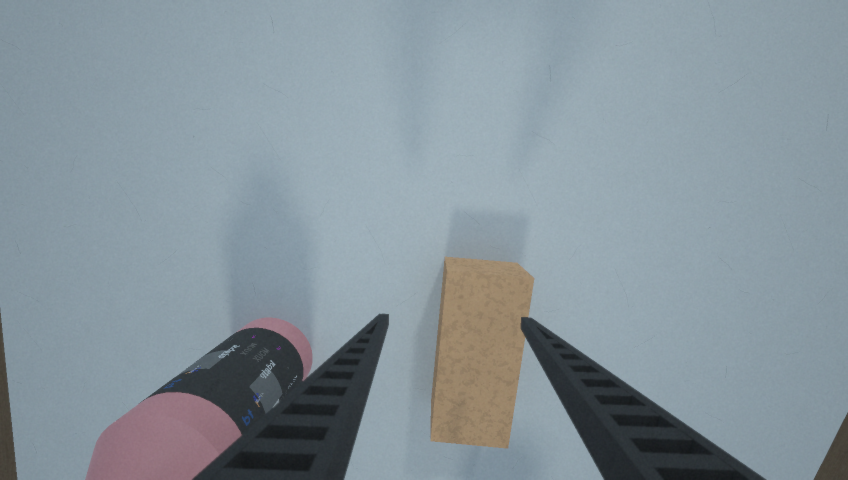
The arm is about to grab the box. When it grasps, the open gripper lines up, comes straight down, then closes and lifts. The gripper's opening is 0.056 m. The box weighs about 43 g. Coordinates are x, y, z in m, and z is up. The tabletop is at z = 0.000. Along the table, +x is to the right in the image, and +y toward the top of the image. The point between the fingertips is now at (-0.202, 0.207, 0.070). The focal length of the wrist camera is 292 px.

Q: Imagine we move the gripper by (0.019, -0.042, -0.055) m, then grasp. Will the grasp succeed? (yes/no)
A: yes

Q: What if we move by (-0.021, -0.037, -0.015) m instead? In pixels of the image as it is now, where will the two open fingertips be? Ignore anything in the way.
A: (353, 375) and (465, 378)

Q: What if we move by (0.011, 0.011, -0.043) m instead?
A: (418, 267) and (518, 269)

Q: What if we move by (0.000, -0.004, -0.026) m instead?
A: (396, 303) and (505, 306)

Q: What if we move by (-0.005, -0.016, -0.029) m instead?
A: (389, 322) and (494, 325)

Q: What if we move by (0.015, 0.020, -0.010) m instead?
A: (424, 267) and (550, 269)

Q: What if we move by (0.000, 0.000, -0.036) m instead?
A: (398, 289) and (501, 292)
